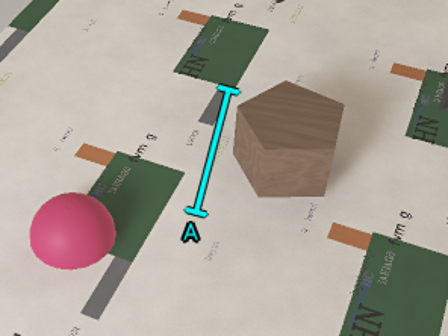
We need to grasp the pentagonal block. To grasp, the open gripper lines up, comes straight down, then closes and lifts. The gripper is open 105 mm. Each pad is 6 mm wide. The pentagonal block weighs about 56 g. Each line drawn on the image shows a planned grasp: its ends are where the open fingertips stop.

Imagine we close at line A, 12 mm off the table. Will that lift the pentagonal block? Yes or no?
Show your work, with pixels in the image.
Open fingertips: (196, 212) and (228, 89)
Way in: clear.
Between the pads: nothing. They close 7 mm to the side of it.
Answer: No
